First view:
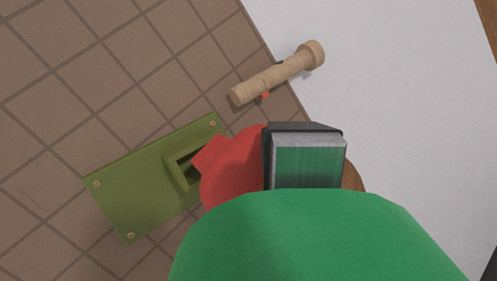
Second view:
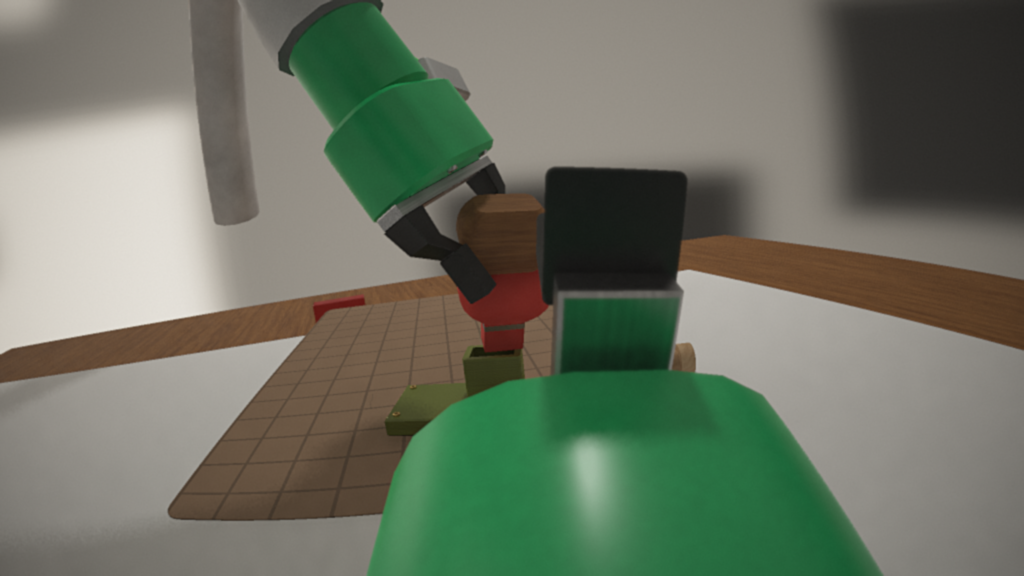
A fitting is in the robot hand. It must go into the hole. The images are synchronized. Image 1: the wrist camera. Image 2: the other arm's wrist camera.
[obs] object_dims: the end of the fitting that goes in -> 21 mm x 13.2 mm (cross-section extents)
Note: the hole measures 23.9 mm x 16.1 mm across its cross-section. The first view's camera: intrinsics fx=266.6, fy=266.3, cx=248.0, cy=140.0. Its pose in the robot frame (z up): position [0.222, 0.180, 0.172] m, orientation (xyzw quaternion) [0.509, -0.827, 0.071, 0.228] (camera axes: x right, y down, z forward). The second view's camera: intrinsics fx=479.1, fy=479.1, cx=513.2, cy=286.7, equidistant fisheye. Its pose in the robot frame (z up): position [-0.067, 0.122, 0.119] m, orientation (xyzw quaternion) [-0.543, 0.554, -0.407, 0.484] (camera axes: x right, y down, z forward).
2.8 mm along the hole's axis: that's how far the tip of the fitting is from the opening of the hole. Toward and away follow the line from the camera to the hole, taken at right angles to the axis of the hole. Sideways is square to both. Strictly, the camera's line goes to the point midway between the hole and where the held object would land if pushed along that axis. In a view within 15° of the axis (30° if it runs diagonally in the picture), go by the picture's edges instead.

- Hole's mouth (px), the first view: (202, 162)
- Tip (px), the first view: (209, 154)
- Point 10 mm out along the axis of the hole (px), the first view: (208, 166)
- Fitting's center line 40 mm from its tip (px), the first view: (260, 185)
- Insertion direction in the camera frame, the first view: [-0.45, -0.12, 0.89]
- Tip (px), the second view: (501, 343)
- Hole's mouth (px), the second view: (492, 350)
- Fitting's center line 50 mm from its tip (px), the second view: (504, 261)
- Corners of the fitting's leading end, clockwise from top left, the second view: (481, 338), (517, 335), (522, 348), (485, 352)
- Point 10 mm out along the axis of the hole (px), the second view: (490, 333)
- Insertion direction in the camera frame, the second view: [0.09, 0.97, 0.20]
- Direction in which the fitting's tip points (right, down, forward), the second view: [-0.03, 0.87, 0.49]
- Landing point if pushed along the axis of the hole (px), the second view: (502, 348)
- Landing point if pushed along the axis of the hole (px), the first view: (208, 153)
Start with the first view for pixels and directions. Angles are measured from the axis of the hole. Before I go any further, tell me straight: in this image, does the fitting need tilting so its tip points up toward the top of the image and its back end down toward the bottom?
No
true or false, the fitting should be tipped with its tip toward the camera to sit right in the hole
false
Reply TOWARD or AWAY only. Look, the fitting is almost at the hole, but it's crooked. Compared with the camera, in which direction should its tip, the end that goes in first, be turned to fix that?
AWAY
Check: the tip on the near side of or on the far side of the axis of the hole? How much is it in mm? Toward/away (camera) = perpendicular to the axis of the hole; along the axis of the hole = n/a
Far side, 0.2 mm
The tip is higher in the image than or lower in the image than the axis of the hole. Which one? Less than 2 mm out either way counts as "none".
Higher
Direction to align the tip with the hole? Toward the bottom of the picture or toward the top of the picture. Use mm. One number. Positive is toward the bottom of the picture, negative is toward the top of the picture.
+5.7
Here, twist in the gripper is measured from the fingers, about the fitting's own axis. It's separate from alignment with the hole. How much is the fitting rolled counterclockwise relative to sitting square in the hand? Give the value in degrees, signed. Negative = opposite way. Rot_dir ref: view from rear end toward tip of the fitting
+31
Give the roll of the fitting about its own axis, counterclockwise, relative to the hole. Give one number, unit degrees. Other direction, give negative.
+15
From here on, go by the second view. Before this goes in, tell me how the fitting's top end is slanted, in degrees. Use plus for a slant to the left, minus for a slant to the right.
-6°
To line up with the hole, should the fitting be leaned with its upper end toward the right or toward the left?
Its upper end should be leaned toward the left.
